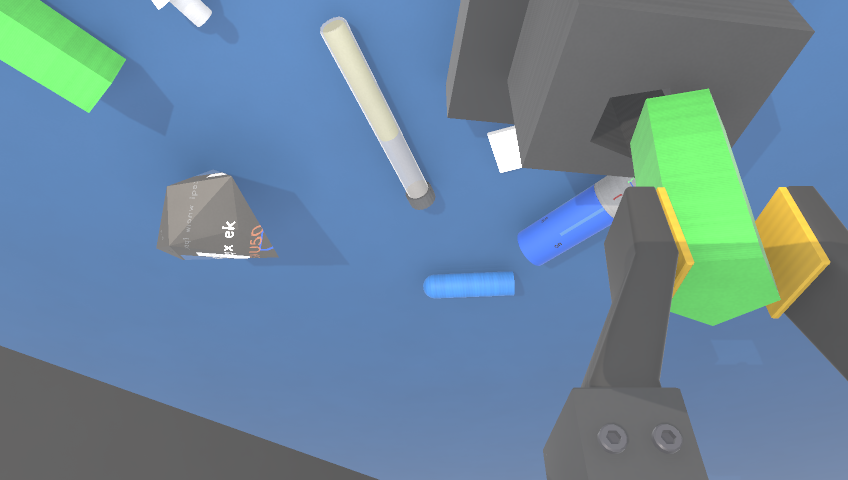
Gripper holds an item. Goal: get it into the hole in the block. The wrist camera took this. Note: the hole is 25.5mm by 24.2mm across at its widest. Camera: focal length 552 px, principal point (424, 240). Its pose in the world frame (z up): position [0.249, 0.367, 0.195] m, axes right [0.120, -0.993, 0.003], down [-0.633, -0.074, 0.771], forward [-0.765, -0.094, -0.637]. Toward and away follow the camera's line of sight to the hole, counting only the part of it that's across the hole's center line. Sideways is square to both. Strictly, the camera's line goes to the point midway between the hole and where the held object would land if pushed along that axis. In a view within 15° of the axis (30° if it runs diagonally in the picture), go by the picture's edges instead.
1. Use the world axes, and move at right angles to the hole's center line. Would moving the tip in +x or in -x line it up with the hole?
-x

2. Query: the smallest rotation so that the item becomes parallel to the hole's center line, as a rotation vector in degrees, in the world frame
[9, 0, 0]

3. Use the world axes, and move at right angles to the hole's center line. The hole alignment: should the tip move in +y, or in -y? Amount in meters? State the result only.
+y, 0.0106 m

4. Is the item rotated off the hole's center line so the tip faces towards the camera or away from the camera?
away

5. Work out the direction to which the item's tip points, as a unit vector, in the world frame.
[-0.01, -0.16, -0.99]

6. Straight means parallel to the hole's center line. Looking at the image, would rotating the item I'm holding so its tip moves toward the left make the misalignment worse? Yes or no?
No

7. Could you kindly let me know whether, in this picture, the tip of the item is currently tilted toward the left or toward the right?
The tip is tilted toward the right.

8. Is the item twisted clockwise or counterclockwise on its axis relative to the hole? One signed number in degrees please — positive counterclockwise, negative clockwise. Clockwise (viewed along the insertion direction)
7

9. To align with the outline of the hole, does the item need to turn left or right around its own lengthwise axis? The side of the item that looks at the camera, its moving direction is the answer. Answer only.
right

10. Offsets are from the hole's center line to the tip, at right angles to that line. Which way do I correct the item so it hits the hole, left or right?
left

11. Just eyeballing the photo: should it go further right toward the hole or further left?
It should go further left.

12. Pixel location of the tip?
(676, 125)

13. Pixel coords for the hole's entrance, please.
(635, 124)

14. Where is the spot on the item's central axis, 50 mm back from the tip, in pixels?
(708, 261)

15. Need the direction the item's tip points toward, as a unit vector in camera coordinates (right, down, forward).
[0.15, -0.75, 0.65]

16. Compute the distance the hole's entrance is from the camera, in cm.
17.3 cm

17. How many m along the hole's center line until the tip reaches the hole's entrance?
0.0020 m

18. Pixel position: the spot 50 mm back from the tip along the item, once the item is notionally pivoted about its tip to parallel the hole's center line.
(741, 266)

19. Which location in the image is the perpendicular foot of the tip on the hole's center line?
(637, 128)

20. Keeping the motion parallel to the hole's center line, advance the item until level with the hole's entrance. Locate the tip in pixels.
(674, 121)
